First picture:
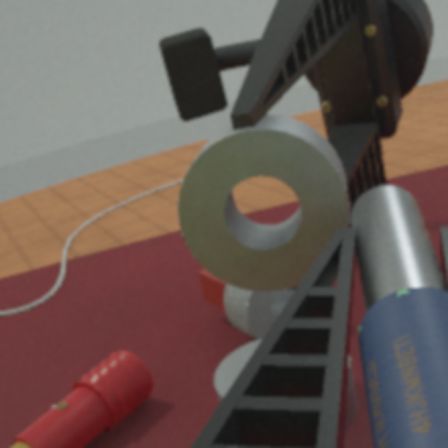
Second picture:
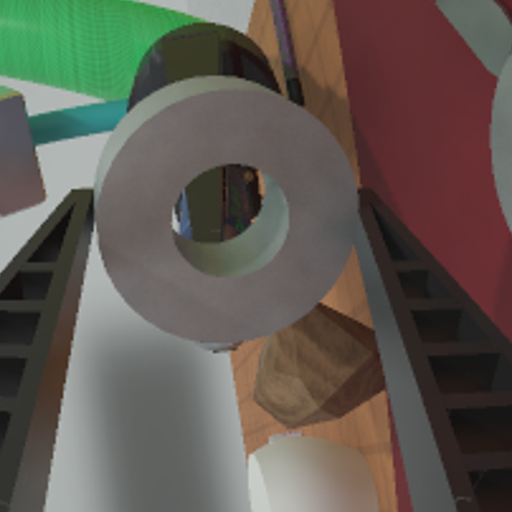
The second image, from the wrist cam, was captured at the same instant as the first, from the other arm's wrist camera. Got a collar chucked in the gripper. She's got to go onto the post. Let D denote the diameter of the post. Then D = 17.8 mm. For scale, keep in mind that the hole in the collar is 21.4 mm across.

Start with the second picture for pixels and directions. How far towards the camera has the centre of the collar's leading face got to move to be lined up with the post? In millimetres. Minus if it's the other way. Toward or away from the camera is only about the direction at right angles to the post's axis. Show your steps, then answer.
The second picture: leading end at [212, 193], post at [218, 320]
The first picture: leading end at [262, 214], post at [384, 213]
Let g be the gap along the axis, d the offset away from the second picture's camera, and s the offset to the right in the second picture
s ≈ -0.4 mm
In the second picture it looks -25.6 mm out along the axis: 0.41 g + 0.91 d = -25.6
In the first picture it looks 8.1 mm out along the axis: 0.48 g - 0.08 d - 0.87 s = 8.1
Solving: g = 10.7 mm, d = -32.9 mm
So: -32.9
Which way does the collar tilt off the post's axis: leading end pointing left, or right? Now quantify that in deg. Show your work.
Leading end at [212, 193]
20 mm back along its center line: [231, 222]
If it were straight, that would be at [213, 222]
The difference has a component of 17.8 px right
At about 5.61 px/mm, that's 17.8 / 5.61 = 3.2 mm
Its back end leans asin(3.2 / 20) = 9° that way, so its leading end points left
So: 9 deg left
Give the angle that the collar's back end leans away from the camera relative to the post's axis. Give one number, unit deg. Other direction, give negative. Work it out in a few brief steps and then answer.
Leading end at [212, 193]
20 mm back along its center line: [231, 222]
If it were straight, that would be at [213, 222]
The difference has a component of 0.7 px farther from the camera
At about 5.34 px/mm, that's 0.7 / 5.34 = 0.1 mm
Its back end leans asin(0.1 / 20) = 0° that way
So: 0
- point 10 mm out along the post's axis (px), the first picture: [380, 196]
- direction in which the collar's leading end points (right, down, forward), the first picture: [0.10, 0.37, -0.92]
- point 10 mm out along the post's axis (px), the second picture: [218, 339]
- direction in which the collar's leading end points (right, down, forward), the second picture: [-0.17, -0.27, 0.95]
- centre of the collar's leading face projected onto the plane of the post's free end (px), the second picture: [212, 180]
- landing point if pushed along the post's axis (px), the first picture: [260, 233]
